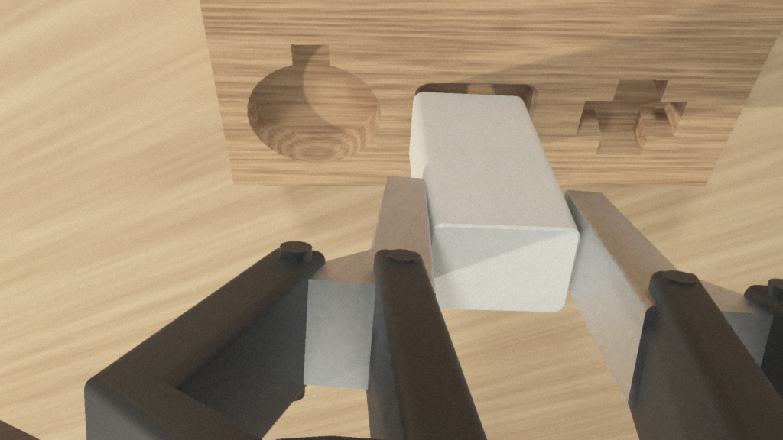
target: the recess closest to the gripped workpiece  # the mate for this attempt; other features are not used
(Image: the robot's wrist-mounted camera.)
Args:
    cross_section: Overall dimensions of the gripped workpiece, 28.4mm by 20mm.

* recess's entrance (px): (473, 117)
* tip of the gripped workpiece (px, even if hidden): (465, 129)
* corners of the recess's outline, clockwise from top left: (419, 86), (535, 87), (522, 146), (415, 145)
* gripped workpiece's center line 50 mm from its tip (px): (491, 232)
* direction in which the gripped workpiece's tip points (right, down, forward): [-0.03, -0.52, 0.85]
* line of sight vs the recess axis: 43°
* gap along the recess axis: 4.3 mm
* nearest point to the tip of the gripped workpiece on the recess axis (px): (474, 128)
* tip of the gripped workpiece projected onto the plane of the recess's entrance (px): (464, 118)

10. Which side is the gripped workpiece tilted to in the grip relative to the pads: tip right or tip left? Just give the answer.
left

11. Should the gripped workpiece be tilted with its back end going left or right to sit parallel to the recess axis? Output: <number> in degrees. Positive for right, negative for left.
-4

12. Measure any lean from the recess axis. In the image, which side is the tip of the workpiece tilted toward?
Left

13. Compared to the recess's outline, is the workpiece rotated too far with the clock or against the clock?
with

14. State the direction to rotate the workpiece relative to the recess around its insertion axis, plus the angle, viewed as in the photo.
counterclockwise, 2°

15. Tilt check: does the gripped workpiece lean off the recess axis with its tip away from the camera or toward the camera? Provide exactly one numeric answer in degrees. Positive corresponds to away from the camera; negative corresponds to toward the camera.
18

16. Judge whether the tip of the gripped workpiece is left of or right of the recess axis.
left

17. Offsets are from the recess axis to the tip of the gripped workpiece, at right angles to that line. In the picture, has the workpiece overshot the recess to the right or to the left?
It has overshot to the left.
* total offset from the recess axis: 2.4 mm
